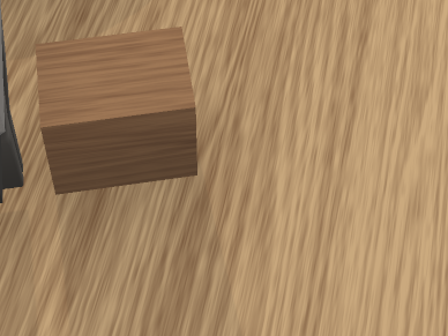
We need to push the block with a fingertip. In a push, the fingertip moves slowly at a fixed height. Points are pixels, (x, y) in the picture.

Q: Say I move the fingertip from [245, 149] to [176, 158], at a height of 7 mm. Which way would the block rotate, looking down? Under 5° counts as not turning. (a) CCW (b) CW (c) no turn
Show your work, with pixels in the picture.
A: In the picture, it goes mostly left.
The center of mass is at [118, 111]. Projected to the push's height, it's at [120, 132].
The push's line passes below the center of mass.
Pushing left, below the center of mass, turns it clockwise.
Answer: b
